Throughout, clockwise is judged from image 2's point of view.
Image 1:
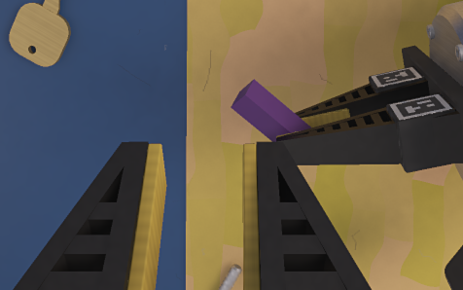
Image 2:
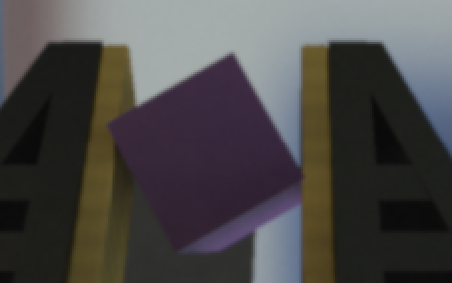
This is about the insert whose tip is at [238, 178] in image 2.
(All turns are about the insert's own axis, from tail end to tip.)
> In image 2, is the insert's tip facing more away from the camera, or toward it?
Away
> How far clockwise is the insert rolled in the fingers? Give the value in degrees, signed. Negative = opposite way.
-30
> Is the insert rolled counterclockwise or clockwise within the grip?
Counterclockwise
